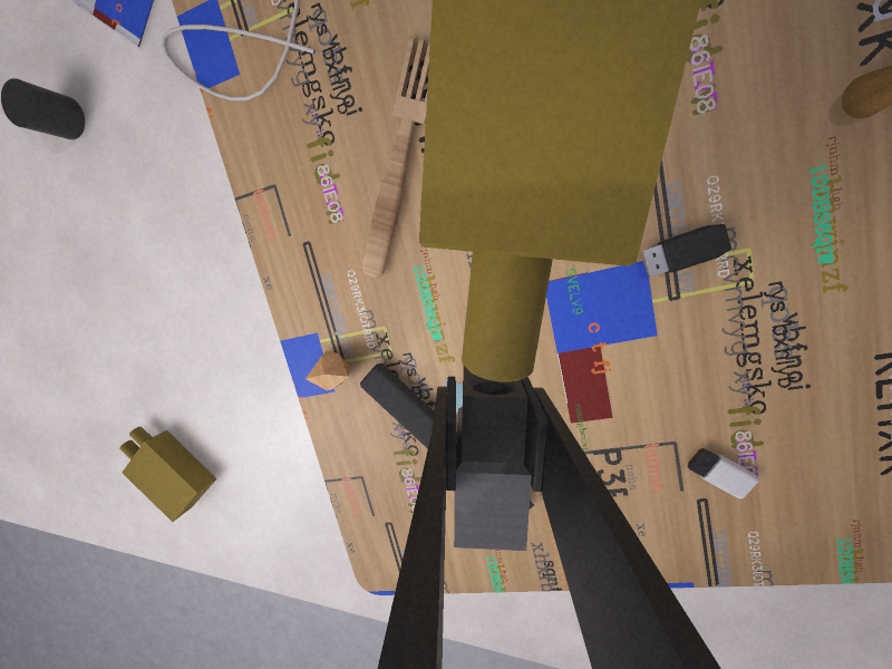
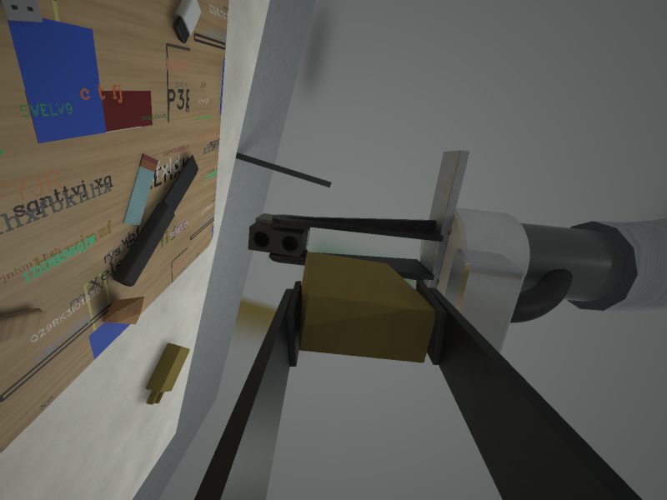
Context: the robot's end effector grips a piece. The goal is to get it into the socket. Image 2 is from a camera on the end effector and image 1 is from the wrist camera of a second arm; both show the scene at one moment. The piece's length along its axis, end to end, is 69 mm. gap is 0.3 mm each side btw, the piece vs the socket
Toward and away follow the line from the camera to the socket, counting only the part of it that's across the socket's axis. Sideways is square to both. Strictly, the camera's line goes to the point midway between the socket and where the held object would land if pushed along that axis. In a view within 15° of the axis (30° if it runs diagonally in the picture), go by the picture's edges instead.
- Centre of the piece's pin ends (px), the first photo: (494, 344)
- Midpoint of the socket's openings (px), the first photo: (490, 373)
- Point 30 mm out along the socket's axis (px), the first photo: (494, 256)
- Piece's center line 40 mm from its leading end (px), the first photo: (538, 6)
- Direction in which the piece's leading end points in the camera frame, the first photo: [-0.08, 0.94, 0.33]
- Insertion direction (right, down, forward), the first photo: [0.00, 0.97, 0.23]
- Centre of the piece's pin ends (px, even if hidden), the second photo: (340, 266)
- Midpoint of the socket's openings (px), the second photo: (275, 242)
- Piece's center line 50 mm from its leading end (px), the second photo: (357, 304)
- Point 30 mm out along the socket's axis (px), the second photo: (261, 257)
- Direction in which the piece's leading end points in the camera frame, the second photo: [-0.10, -0.22, 0.97]
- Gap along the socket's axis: 18.3 mm
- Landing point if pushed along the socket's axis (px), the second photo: (340, 255)
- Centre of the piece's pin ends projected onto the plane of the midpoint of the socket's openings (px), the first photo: (490, 456)

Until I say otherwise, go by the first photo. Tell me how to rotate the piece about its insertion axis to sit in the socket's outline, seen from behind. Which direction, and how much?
Counterclockwise, 2 degrees

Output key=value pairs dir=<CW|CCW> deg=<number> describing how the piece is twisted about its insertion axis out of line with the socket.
dir=CW deg=2

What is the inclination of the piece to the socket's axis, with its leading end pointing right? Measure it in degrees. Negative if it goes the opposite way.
-5

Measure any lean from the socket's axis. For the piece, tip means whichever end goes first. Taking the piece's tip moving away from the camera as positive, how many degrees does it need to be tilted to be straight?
-5°

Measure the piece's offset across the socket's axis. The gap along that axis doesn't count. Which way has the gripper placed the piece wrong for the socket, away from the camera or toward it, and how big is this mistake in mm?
Toward the camera, 39.7 mm.

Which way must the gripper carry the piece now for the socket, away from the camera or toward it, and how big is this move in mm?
Away from the camera, 39.7 mm.

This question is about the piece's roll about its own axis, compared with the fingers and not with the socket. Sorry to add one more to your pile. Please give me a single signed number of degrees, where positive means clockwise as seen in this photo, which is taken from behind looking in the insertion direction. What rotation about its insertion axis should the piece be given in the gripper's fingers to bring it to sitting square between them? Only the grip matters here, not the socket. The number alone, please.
-11

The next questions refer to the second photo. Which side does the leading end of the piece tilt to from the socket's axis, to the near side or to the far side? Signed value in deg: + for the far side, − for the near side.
6
